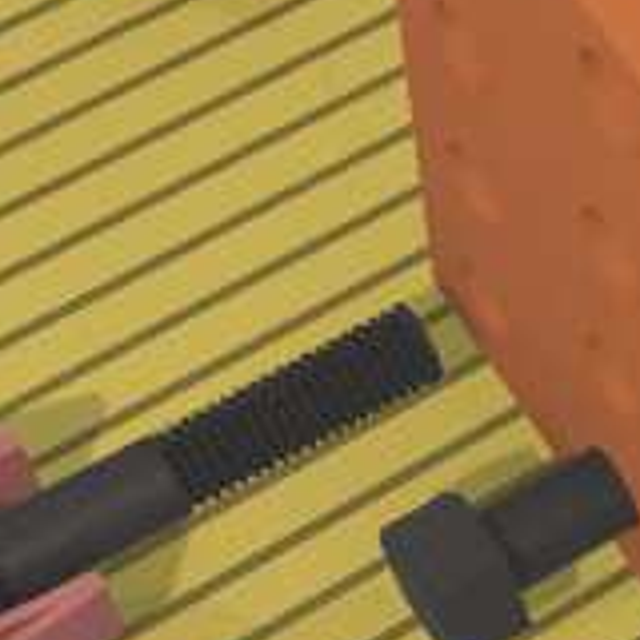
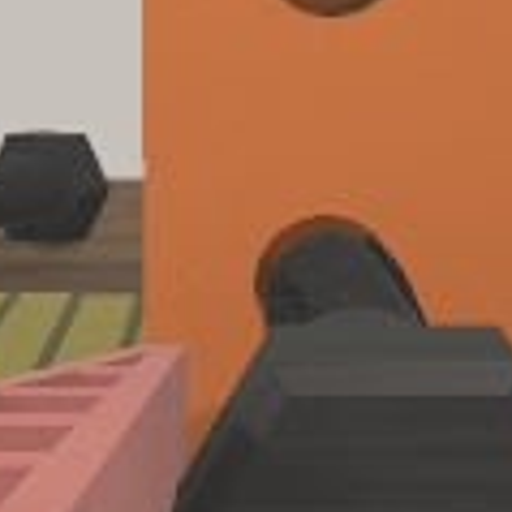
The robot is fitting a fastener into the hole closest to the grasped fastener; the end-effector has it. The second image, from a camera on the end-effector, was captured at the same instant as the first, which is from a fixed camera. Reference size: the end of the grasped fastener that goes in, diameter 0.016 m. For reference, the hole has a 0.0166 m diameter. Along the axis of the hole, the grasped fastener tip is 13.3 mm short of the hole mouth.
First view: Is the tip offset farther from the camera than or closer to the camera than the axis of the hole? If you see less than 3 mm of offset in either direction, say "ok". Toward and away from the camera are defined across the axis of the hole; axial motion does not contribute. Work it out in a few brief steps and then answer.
Tip at [421, 340], hole at [485, 303]
Gap along the axis ≈ 13.3 mm
Pushed straight in, it lands at [488, 305]
Its miss has a component of 1.2 px closer to the camera
Scale that way ≈ 1.25 px/mm
Offset = 1.2 / 1.25 = 1.0 mm
Answer: ok
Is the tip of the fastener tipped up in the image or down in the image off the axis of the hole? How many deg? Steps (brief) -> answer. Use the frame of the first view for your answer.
Tip at [421, 340]
50 mm back along its center line: [161, 479]
If it were straight, that would be at [161, 479]
The difference has a component of 0.0 px down in the image
At about 5.97 px/mm, that's 0.0 / 5.97 = 0.0 mm
Its back end leans asin(0.0 / 50) = 0° that way
Answer: 0°
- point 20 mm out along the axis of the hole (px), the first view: [385, 356]
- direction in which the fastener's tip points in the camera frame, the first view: [0.83, -0.47, 0.30]
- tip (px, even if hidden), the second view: [337, 300]
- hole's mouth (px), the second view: [325, 286]
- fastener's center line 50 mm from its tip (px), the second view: [358, 402]
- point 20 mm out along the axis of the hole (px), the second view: [330, 317]
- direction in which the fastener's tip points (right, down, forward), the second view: [0.00, -0.26, 0.97]
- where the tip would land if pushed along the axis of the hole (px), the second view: [333, 281]
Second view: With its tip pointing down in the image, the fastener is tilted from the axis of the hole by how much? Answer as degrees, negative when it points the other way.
0
